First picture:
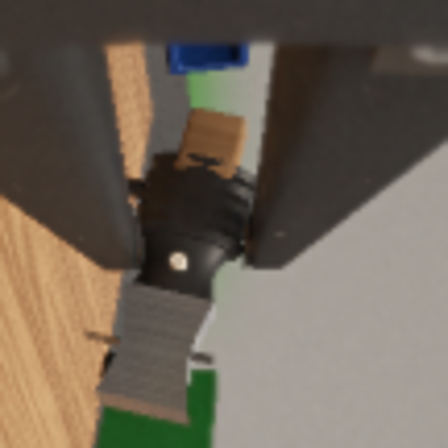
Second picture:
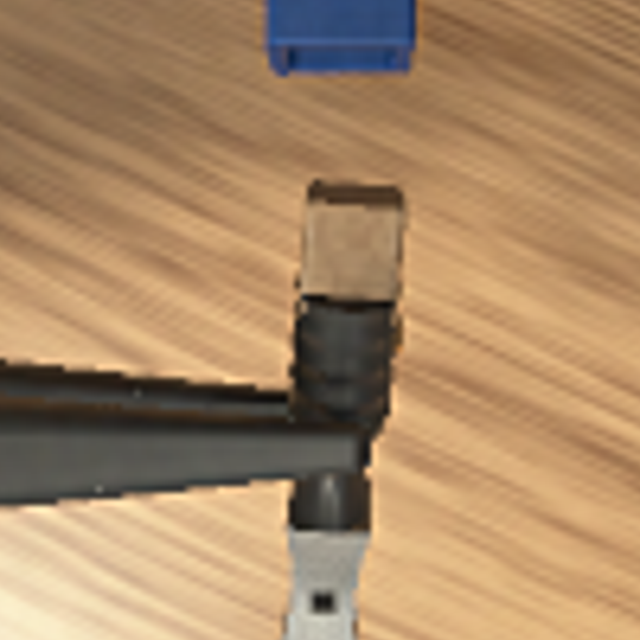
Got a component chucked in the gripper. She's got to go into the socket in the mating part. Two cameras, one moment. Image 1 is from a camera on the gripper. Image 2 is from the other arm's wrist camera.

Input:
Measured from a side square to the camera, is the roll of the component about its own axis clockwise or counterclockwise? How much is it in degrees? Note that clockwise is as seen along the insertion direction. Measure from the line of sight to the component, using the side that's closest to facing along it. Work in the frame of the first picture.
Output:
Can't tell exactly from this view: probably between 16 deg clockwise and 18 deg counterclockwise. I'd look again from closer, or from another side.
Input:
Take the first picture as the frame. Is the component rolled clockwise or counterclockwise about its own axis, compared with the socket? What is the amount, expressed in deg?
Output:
0 deg
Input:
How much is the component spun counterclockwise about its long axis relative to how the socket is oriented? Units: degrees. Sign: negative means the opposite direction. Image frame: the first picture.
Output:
0
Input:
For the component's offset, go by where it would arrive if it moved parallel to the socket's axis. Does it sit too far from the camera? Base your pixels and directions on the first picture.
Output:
Yes.
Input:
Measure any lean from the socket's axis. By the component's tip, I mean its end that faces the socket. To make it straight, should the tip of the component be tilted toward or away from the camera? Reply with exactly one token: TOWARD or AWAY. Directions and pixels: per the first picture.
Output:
TOWARD
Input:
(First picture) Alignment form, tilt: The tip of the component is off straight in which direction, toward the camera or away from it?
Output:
The tip is off straight by 7° away from the camera.
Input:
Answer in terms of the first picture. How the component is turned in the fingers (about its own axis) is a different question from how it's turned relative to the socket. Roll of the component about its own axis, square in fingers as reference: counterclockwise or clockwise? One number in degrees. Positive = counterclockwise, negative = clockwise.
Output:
0
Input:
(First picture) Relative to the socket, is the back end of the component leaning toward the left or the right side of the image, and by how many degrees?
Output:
Toward the left side, 21 degrees
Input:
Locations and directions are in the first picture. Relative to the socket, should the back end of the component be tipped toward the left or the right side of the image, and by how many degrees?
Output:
Toward the right side, 21 degrees
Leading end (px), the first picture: [219, 125]
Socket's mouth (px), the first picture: [208, 53]
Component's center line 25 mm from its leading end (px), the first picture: [184, 250]
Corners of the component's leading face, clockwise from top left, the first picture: [192, 106], [246, 117], [244, 144], [192, 132]
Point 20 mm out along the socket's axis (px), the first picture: [223, 153]
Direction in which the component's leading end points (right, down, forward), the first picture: [0.23, -0.95, 0.22]
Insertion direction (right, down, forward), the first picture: [-0.14, -0.98, 0.11]
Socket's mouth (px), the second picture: [340, 60]
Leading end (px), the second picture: [356, 194]
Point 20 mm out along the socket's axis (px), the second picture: [342, 253]
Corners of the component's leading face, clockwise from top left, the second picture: [310, 179], [402, 187], [404, 209], [306, 201]
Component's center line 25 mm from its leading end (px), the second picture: [337, 423]
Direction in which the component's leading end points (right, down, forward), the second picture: [0.09, -0.97, -0.23]
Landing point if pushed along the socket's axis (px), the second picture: [354, 59]
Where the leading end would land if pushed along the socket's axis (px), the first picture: [208, 57]
